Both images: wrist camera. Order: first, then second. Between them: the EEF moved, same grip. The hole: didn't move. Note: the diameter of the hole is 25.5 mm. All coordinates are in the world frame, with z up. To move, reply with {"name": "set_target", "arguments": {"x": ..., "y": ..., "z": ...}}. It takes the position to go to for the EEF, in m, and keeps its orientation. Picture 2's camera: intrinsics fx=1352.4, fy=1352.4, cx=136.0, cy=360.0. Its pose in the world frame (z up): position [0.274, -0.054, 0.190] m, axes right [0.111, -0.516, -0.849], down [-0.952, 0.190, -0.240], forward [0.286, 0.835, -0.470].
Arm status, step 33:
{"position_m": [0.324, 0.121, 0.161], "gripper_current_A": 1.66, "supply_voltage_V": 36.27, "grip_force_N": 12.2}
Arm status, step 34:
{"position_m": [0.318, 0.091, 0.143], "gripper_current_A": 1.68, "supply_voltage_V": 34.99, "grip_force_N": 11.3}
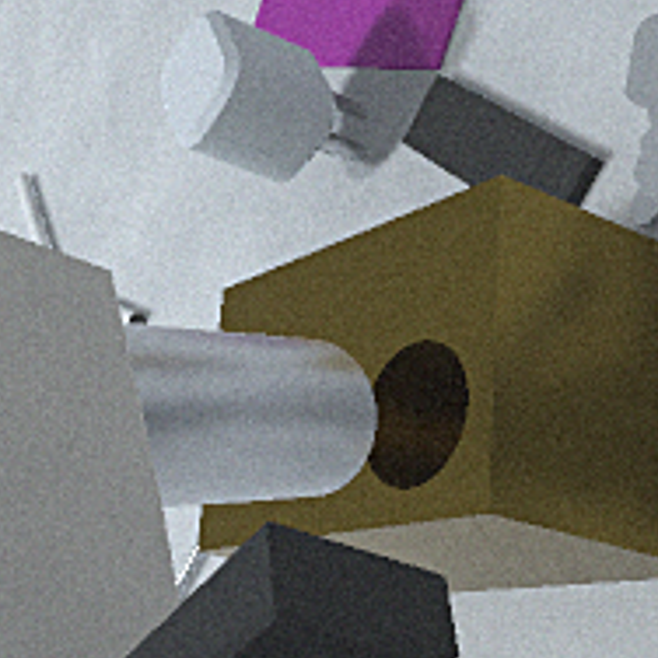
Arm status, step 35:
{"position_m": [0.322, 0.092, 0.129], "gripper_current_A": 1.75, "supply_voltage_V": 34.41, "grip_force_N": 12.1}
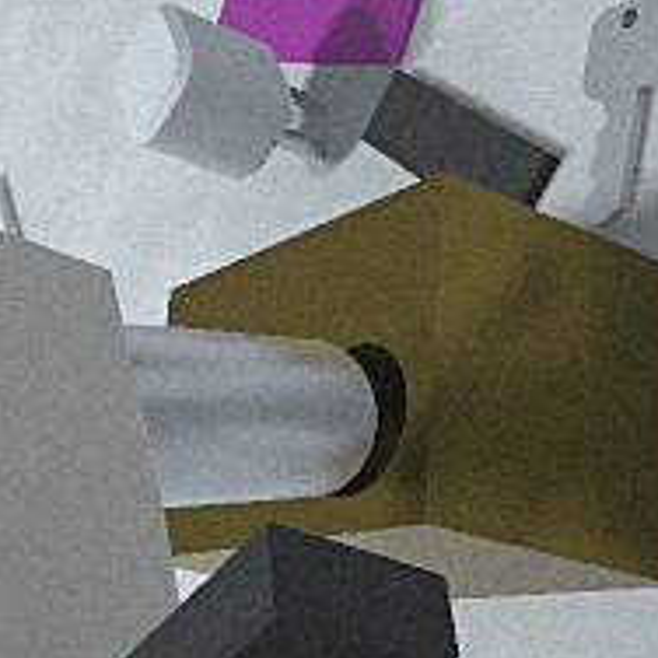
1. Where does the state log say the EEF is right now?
[0.322, 0.092, 0.129]

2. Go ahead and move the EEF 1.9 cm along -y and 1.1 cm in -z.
{"name": "set_target", "arguments": {"x": 0.322, "y": 0.073, "z": 0.118}}
